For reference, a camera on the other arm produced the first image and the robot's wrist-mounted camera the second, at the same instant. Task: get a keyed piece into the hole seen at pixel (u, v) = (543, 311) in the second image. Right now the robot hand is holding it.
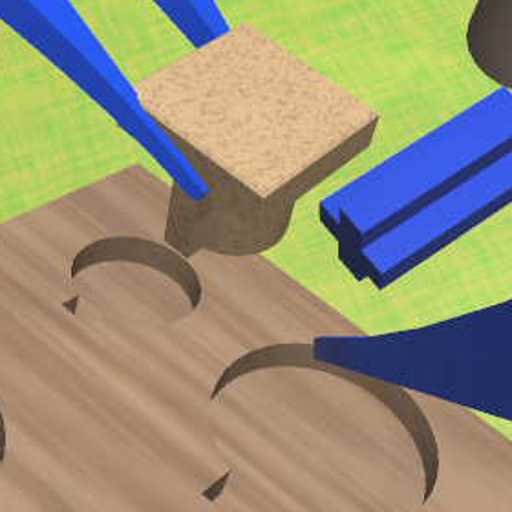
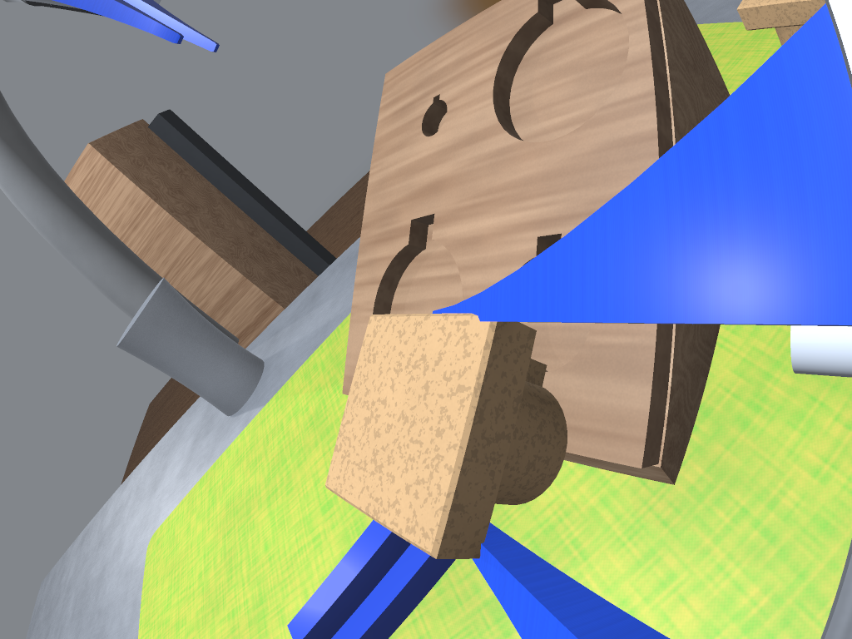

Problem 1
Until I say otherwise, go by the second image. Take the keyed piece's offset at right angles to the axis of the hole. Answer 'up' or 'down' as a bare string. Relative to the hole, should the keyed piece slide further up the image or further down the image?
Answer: up
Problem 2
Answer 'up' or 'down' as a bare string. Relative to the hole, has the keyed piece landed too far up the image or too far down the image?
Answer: down
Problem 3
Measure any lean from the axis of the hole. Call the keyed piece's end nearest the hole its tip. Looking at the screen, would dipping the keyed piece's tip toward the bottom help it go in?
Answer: No
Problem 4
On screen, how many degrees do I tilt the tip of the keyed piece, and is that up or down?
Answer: 11°, up
